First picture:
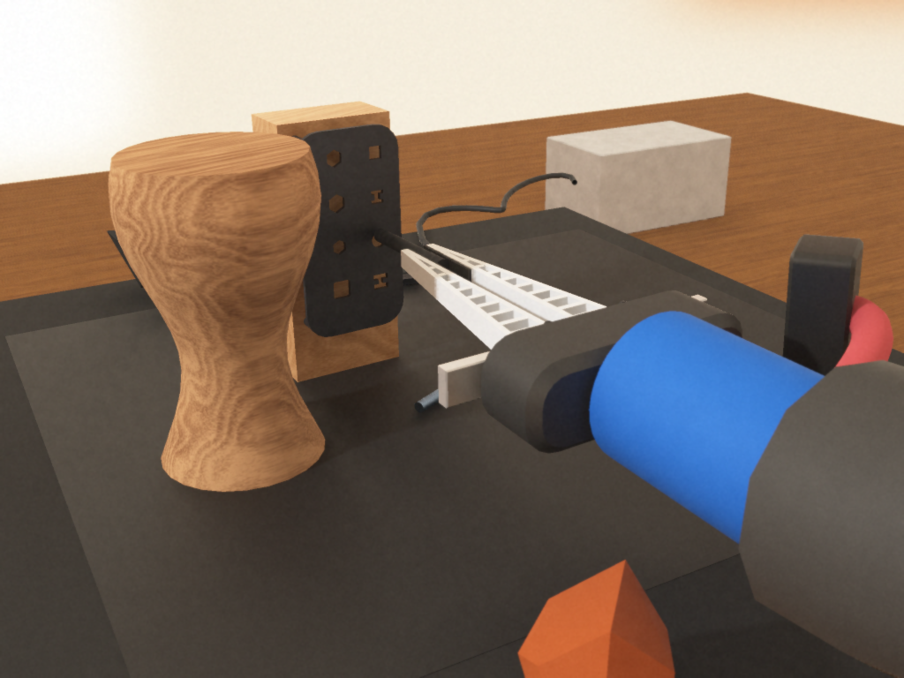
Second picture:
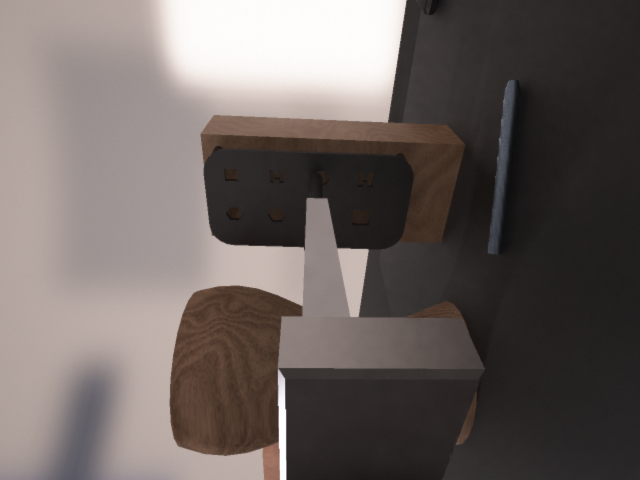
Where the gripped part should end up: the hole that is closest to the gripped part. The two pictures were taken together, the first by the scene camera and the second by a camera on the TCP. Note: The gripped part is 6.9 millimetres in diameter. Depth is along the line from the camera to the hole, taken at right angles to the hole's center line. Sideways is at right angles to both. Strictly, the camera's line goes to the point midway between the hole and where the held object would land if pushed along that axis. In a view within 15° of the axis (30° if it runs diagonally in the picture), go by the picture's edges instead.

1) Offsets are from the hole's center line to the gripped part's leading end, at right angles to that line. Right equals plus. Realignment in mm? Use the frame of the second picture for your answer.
3 mm
